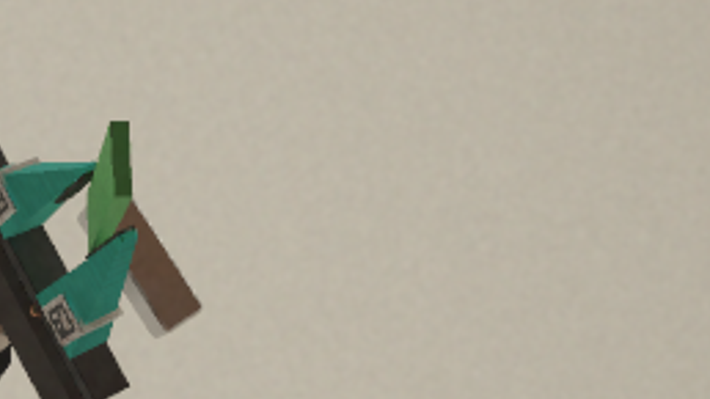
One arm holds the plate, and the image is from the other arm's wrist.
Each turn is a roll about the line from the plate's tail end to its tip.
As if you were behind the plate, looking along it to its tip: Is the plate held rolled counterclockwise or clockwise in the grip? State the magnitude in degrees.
27° counterclockwise
